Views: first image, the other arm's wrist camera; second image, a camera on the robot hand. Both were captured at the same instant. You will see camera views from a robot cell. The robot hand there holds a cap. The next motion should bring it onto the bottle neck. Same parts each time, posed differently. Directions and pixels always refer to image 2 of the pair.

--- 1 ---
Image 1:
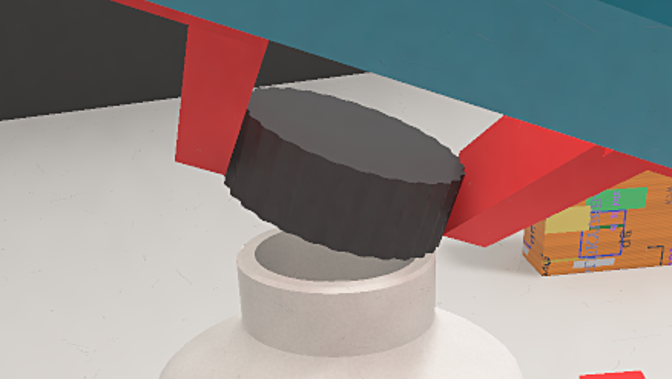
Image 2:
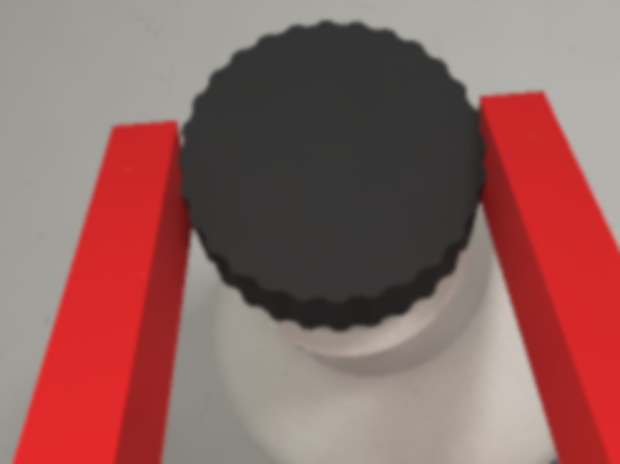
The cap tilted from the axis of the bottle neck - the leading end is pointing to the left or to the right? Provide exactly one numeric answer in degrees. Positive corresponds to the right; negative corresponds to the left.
-18

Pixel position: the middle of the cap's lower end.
(334, 192)

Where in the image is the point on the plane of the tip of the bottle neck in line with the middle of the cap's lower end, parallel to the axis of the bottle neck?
(351, 211)

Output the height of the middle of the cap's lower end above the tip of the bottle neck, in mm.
9.7 mm

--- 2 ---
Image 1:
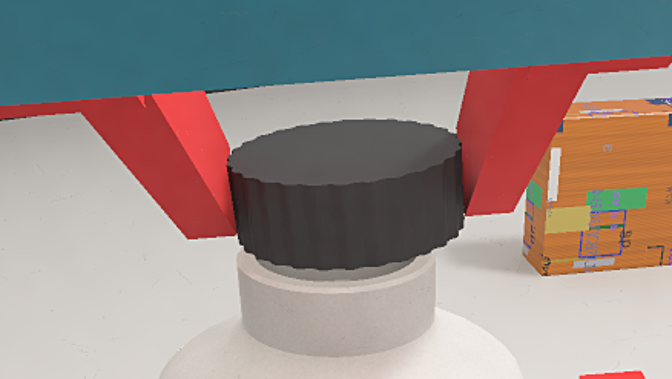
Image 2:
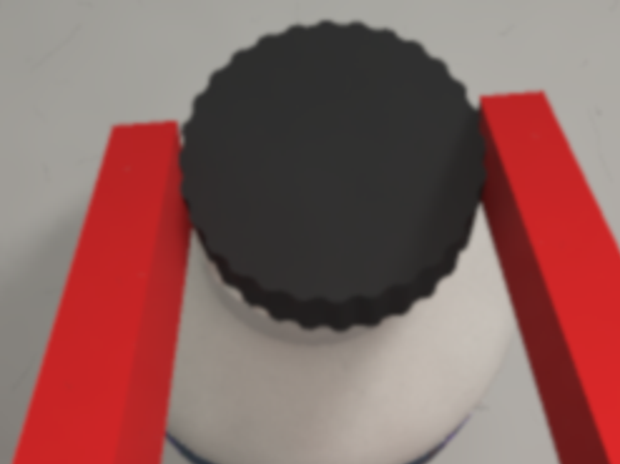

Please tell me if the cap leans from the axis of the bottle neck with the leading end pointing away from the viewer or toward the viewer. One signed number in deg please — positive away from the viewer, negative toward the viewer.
+1

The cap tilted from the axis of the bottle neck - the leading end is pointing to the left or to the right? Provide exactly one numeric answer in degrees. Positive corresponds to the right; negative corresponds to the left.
+4

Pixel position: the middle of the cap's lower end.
(334, 192)

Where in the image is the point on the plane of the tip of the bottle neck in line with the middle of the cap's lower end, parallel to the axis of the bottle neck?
(333, 205)

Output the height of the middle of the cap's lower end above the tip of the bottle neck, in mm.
6.4 mm

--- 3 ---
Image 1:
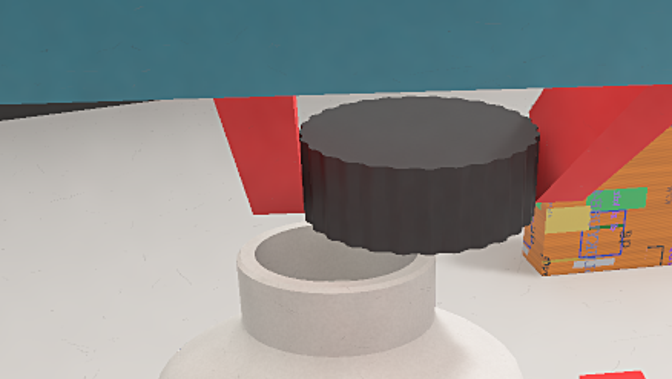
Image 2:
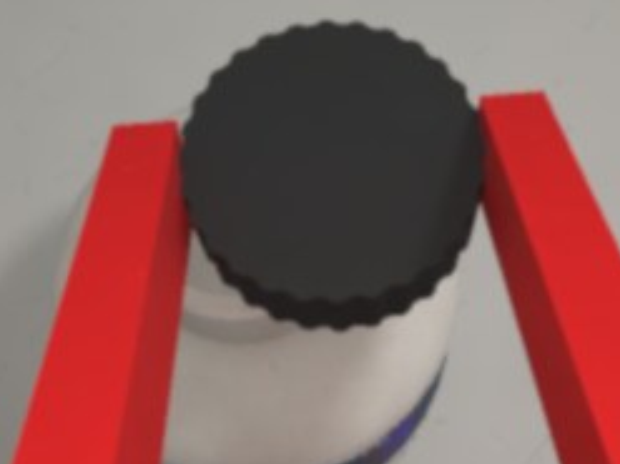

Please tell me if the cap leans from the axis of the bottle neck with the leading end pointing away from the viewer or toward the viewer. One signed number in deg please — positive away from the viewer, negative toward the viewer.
+3

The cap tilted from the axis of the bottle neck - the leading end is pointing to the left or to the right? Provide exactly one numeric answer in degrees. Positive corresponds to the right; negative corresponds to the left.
+1

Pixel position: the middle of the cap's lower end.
(334, 192)

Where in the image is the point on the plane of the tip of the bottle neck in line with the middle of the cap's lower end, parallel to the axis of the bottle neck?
(336, 217)

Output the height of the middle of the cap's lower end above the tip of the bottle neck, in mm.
11.9 mm

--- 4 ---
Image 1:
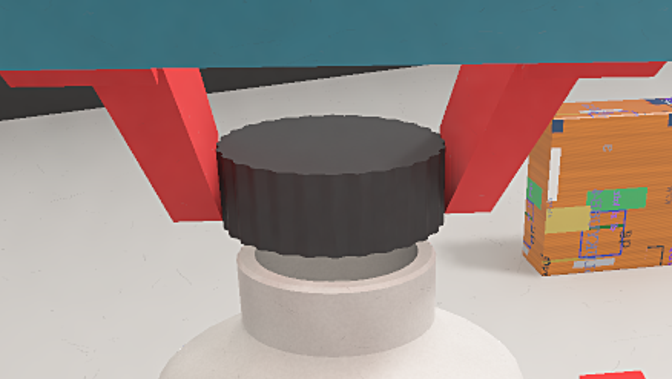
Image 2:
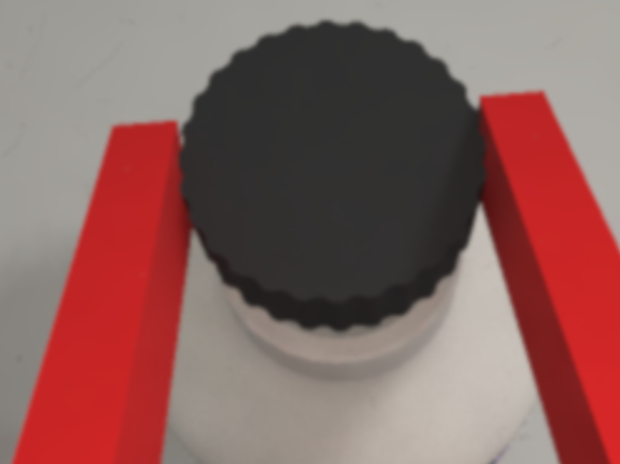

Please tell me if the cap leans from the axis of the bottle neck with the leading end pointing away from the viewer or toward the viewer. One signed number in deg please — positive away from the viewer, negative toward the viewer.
0

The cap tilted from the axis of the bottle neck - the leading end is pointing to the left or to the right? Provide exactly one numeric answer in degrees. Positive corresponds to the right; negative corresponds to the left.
0

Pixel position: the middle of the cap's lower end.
(334, 192)

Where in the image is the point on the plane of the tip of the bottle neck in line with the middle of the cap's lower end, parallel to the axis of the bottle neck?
(335, 204)

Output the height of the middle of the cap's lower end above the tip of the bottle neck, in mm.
6.0 mm

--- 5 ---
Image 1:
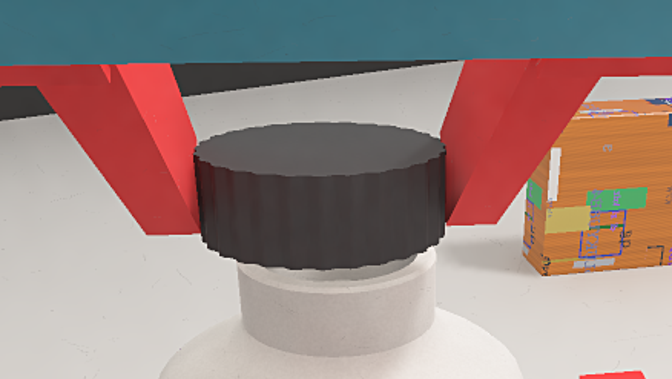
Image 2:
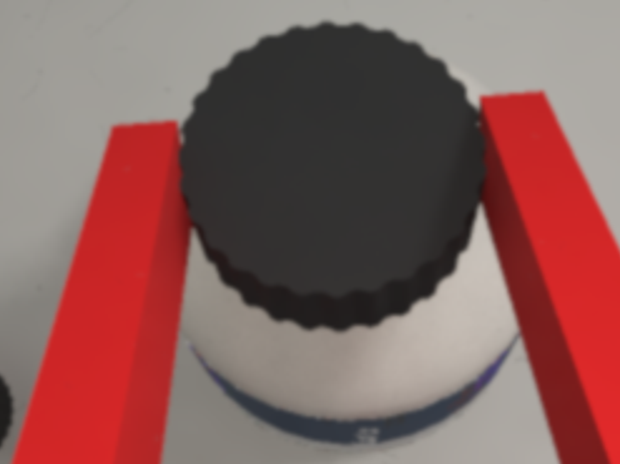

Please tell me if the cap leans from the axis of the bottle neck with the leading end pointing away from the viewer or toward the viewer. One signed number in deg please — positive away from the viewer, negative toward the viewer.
-3

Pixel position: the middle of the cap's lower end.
(334, 194)

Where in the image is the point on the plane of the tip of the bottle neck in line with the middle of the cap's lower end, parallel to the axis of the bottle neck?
(336, 214)

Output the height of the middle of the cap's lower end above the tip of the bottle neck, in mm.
10.7 mm
